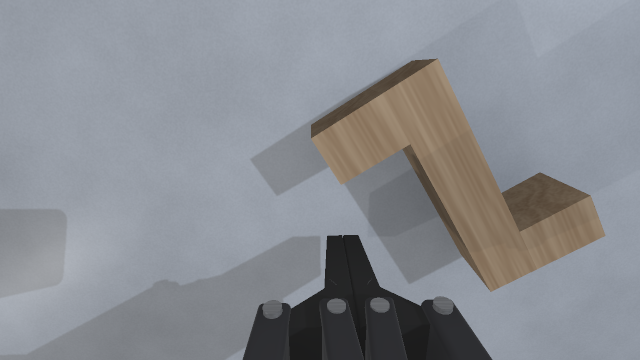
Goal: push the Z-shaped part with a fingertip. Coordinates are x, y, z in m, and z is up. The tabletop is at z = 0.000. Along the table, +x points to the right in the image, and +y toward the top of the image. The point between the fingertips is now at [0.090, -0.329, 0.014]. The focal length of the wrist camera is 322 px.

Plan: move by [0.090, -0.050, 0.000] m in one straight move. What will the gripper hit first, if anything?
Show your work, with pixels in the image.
Path of the gripper's tip: [342, 257] to [553, 357]
Height above the table: 0.014 m to 0.014 m
Nothing is in the way.
Answer: Nothing
